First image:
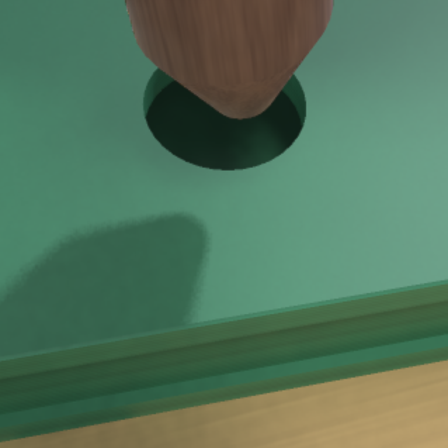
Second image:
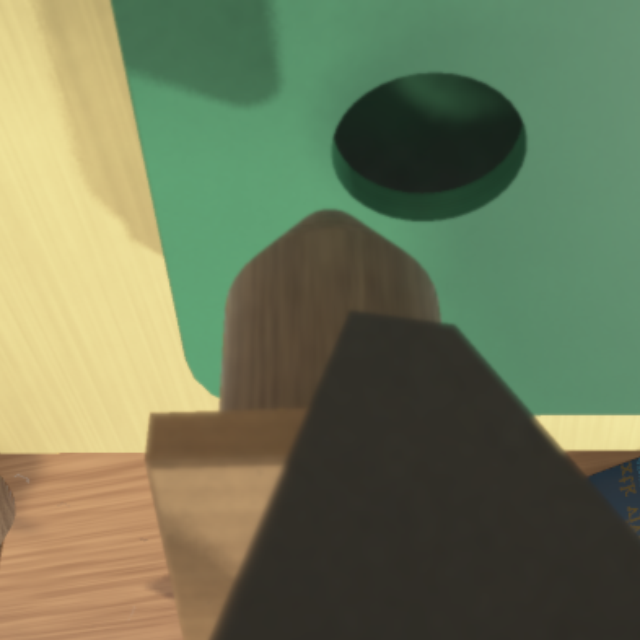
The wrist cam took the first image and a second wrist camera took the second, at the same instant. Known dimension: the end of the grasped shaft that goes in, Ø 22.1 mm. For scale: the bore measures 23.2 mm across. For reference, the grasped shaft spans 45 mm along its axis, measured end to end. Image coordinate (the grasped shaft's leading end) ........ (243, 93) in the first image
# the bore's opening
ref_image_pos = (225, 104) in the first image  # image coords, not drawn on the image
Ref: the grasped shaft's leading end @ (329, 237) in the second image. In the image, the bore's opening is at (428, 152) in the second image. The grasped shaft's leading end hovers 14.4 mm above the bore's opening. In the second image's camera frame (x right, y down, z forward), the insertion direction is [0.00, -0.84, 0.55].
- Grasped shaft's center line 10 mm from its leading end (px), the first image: (234, 29)
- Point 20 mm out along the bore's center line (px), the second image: (436, 280)
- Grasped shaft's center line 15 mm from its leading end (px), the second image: (332, 328)
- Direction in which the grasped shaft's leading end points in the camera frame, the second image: [-0.03, -0.74, 0.67]
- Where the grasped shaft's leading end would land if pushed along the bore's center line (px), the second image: (330, 147)
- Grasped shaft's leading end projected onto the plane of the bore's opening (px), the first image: (236, 170)
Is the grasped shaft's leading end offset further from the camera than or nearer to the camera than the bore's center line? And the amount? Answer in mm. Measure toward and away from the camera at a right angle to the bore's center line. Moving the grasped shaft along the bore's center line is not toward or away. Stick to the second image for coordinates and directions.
Nearer, 1 mm
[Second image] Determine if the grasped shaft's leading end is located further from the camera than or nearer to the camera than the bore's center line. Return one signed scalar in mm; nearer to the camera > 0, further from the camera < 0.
1
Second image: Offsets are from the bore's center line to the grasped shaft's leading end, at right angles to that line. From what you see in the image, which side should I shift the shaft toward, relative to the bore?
The right
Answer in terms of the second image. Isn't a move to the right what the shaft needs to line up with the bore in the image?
Yes
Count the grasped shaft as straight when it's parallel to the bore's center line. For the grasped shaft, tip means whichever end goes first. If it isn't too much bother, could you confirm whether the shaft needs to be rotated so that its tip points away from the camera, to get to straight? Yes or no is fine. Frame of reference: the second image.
No
